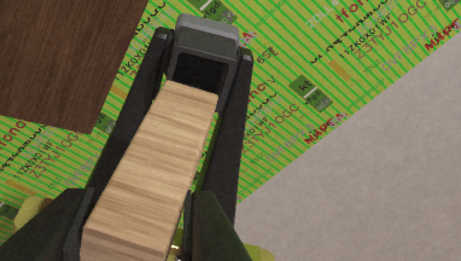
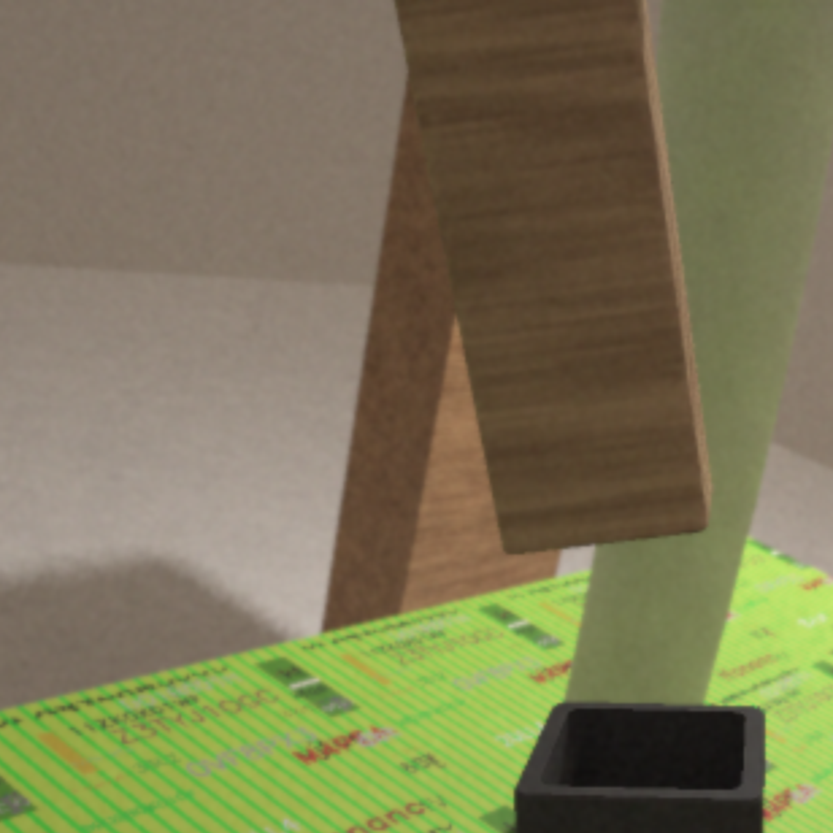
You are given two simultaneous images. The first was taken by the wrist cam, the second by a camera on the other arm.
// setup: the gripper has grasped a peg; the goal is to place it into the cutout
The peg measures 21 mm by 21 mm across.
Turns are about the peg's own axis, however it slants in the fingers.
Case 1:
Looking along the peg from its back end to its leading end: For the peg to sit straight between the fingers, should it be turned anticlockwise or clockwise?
Anticlockwise
